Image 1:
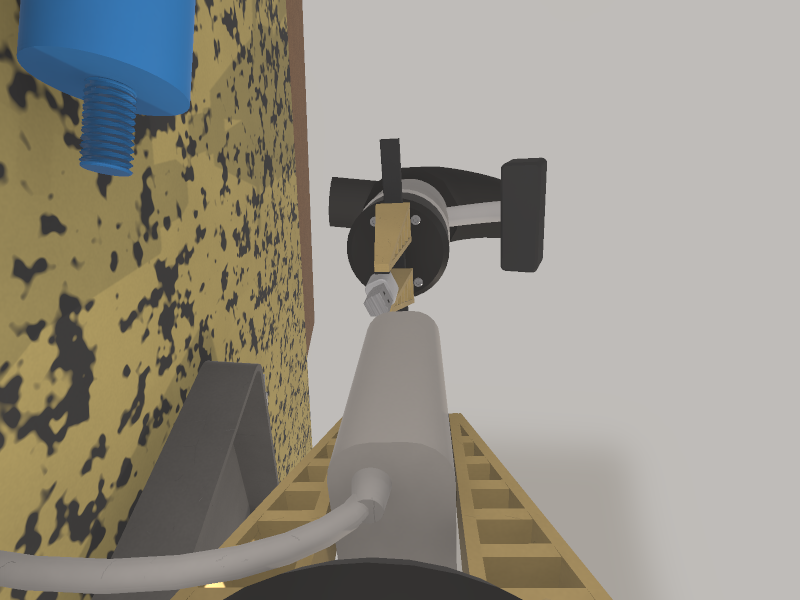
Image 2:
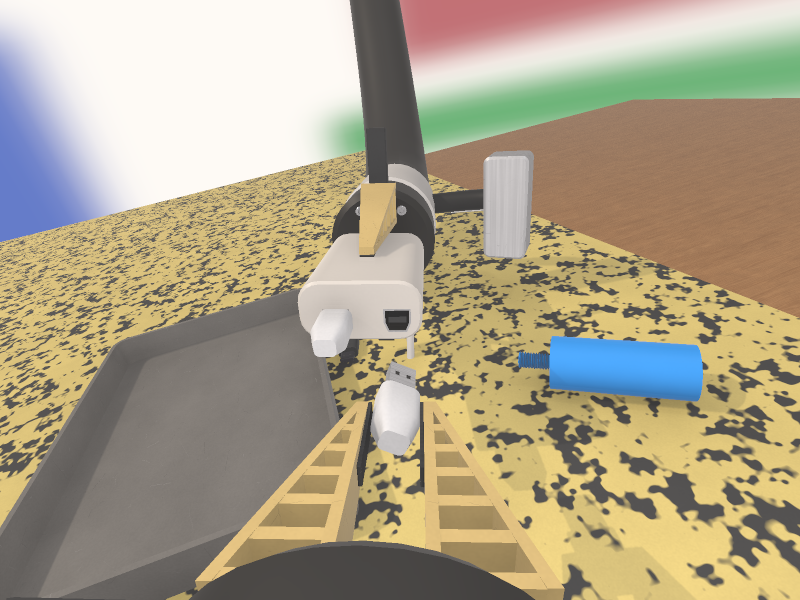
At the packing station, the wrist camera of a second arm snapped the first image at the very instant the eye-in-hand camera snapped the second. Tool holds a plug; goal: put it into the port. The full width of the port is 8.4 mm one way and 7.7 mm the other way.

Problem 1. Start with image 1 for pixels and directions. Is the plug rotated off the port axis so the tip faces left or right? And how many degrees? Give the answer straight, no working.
Left, 2°
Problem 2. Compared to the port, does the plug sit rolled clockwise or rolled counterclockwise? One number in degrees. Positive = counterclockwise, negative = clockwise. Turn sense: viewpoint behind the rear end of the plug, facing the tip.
-24
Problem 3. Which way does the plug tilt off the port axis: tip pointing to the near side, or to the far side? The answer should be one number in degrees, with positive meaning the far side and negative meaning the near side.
2
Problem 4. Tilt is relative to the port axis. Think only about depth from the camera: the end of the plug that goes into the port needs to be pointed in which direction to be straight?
Toward the camera
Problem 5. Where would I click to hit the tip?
[375, 306]
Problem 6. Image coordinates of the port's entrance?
[392, 336]
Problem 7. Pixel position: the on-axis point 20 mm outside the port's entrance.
[395, 313]
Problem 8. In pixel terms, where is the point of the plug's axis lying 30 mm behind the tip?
[385, 280]
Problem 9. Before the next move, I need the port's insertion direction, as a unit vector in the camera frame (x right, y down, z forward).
[-0.04, 0.34, -0.94]
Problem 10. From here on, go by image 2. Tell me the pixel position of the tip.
[399, 374]
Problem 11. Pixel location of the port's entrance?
[397, 320]
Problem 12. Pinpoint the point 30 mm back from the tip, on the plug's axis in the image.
[394, 439]
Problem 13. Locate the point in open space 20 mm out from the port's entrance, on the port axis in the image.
[393, 349]
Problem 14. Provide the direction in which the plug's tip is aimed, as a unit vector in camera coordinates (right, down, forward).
[0.04, -0.36, 0.93]
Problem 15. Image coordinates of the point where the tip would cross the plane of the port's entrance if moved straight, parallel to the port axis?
[403, 338]
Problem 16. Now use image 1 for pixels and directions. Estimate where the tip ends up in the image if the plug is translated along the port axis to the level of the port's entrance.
[368, 332]
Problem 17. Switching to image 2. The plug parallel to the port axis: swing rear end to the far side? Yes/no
Yes
